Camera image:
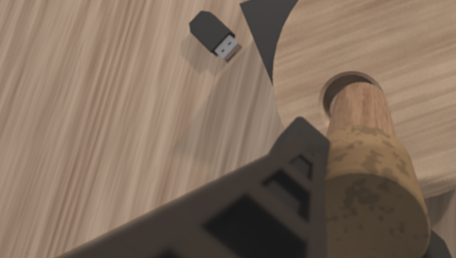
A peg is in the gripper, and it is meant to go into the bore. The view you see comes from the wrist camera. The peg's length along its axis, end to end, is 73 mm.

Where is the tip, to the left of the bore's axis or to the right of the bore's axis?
right
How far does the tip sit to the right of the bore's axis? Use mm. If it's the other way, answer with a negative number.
4
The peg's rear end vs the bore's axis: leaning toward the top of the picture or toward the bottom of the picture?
down
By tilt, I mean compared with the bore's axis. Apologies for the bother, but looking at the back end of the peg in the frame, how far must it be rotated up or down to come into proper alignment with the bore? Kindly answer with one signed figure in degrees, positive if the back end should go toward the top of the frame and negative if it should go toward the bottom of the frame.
+4.6°
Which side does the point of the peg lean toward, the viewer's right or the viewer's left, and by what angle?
The viewer's right, 2.6°
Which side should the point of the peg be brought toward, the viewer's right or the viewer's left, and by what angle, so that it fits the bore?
The viewer's left, 2.6°
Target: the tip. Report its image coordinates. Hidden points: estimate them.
(361, 108)
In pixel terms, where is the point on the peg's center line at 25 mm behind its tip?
(361, 132)
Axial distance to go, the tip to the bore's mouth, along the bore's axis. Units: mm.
Unclear from nearly end-on: about 4 to 19 mm. A look from the side would help.
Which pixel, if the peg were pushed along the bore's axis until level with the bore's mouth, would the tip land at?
(360, 104)
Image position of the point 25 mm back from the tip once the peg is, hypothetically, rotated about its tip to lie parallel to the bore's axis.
(364, 127)
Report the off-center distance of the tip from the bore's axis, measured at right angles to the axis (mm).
4
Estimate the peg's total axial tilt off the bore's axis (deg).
5.3
